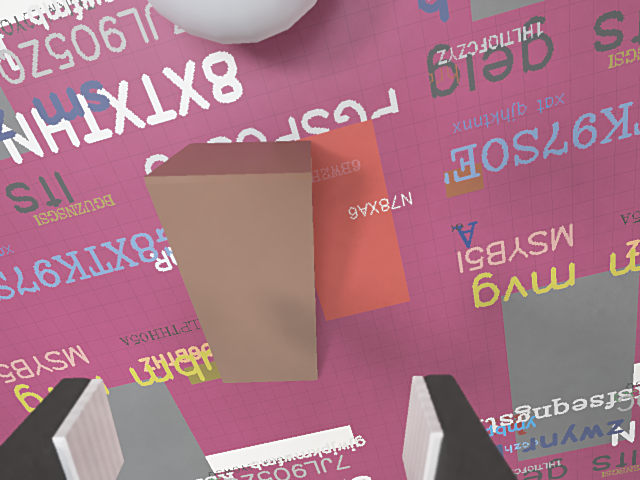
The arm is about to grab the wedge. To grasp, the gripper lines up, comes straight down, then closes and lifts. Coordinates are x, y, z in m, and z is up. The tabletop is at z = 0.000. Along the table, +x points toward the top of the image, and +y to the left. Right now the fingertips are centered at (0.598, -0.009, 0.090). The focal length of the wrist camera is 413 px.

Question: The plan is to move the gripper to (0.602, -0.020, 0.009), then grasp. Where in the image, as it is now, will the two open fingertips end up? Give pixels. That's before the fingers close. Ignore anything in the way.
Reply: (233, 240) and (391, 240)

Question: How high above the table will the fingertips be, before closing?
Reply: 0.009 m

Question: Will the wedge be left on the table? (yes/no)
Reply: yes
